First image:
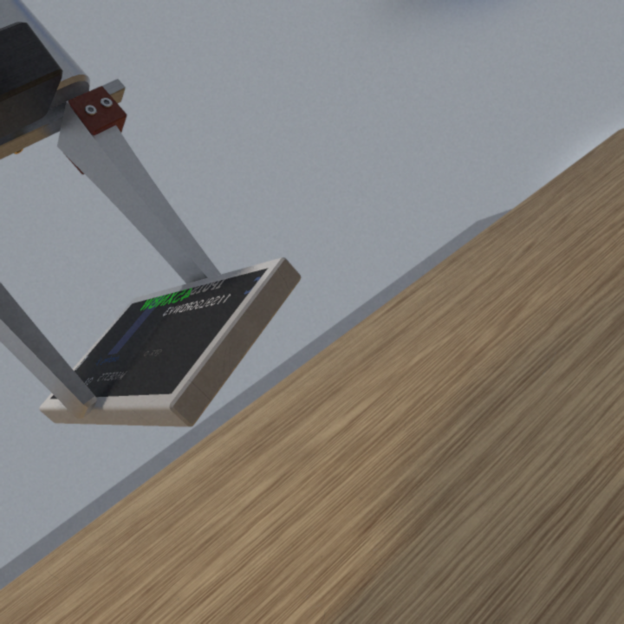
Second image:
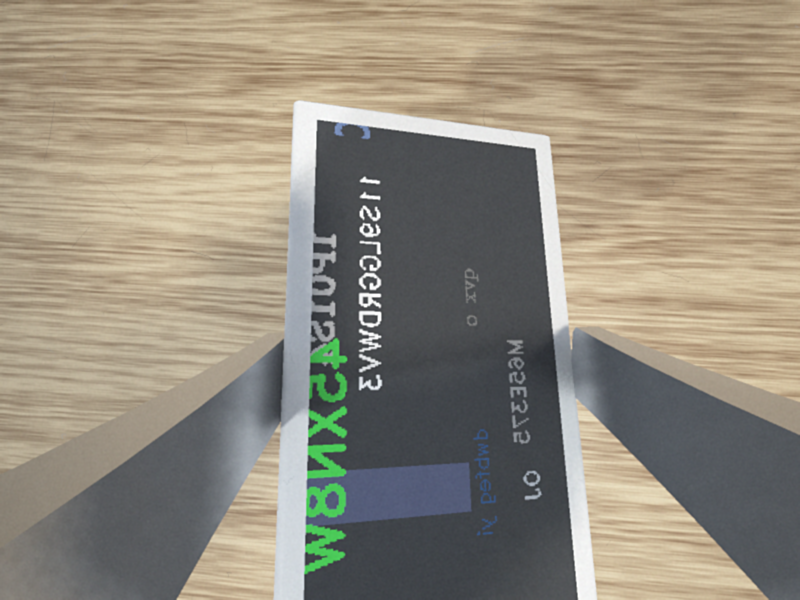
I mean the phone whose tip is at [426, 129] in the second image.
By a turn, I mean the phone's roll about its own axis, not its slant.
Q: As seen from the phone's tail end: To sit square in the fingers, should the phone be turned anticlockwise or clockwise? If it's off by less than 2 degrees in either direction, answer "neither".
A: anticlockwise
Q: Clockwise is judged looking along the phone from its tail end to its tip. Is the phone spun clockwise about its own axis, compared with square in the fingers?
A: yes
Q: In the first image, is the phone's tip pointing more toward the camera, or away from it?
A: toward
